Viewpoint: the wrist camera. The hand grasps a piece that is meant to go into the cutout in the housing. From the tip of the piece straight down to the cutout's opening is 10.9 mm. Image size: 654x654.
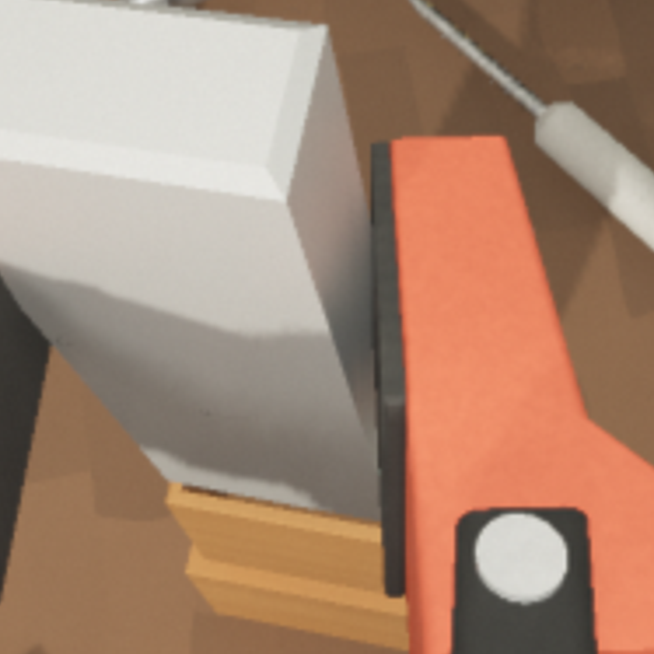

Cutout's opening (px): (299, 456)
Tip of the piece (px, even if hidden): (292, 450)
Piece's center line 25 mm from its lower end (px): (255, 377)
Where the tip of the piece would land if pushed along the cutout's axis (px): (300, 475)
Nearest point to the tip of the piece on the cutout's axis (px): (292, 430)

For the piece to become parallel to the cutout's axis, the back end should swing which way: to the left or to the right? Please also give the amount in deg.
3° right

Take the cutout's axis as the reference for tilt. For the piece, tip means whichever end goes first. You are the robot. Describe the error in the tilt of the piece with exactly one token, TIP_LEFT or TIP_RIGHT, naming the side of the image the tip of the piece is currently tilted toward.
TIP_RIGHT

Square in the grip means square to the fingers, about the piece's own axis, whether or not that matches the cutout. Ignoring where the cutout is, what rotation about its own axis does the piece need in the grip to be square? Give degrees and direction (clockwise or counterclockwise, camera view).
13° counterclockwise

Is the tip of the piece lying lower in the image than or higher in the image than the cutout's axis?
Lower

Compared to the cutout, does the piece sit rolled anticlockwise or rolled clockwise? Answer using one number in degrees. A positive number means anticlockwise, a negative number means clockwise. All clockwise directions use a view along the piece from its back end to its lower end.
-1
